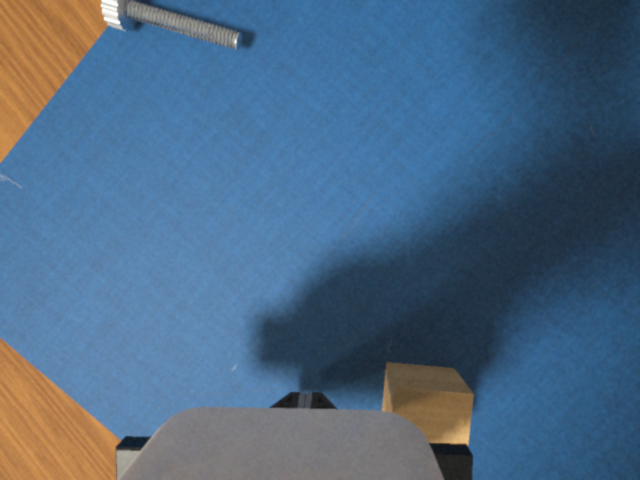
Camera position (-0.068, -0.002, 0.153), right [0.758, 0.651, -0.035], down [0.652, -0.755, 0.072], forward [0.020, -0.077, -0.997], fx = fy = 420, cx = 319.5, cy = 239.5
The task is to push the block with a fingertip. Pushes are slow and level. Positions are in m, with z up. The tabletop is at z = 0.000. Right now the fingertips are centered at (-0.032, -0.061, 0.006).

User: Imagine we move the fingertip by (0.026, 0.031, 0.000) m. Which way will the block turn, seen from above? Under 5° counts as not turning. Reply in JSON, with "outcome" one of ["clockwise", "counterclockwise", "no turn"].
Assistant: {"outcome": "clockwise"}
